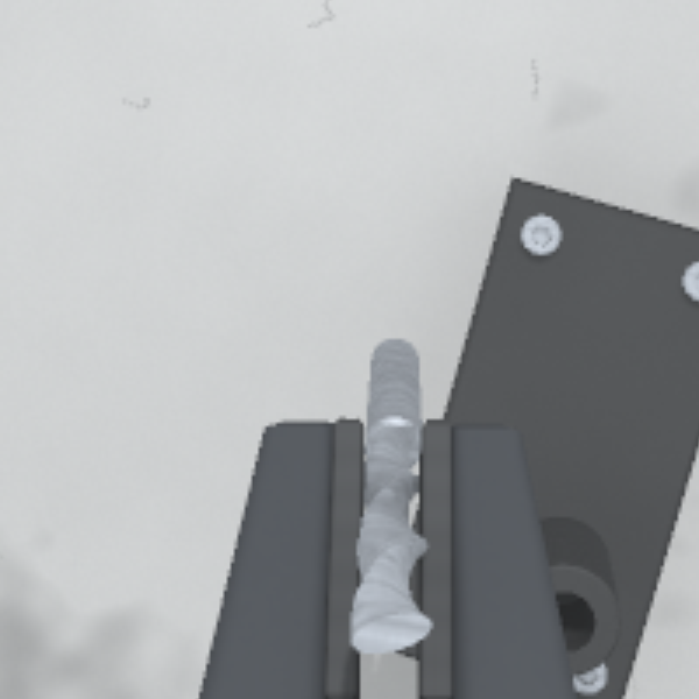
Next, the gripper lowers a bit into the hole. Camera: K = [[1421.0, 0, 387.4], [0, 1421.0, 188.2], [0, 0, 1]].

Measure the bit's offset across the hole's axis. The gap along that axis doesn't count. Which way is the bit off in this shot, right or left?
It's off to the left.
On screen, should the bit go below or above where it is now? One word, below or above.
below
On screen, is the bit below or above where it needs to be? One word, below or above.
above
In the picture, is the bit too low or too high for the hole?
It's too high in the picture.
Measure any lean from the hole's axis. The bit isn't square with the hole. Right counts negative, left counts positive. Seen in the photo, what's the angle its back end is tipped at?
-5°
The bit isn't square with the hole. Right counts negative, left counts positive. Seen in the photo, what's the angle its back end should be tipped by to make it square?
5°
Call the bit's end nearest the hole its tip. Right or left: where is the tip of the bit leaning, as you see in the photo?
left
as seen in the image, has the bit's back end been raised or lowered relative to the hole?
it's been lowered.
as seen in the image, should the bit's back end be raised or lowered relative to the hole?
it should be raised.
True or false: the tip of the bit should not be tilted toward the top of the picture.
True
